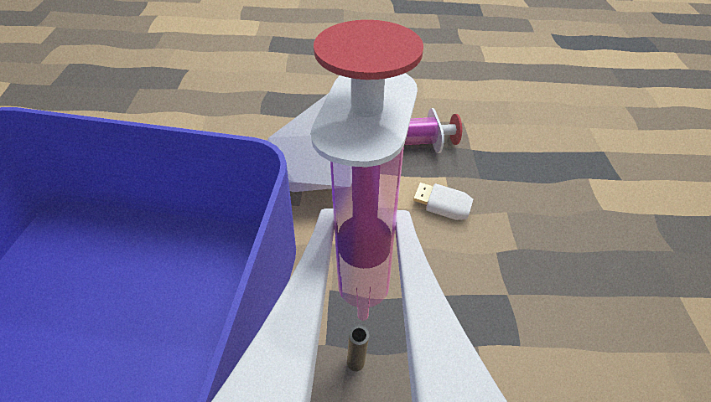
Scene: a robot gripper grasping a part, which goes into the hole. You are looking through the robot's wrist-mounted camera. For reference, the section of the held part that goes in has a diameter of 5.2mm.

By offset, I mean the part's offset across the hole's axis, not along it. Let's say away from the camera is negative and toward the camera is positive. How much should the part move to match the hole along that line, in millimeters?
+2 mm

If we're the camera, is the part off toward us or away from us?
away from us

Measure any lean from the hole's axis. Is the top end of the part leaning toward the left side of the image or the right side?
Left side

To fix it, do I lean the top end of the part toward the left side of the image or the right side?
Right side

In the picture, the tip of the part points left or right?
right

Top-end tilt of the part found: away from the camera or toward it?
The top end is tilted 2° away from the camera.

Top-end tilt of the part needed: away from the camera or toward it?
The top end needs tilting 2° toward the camera.
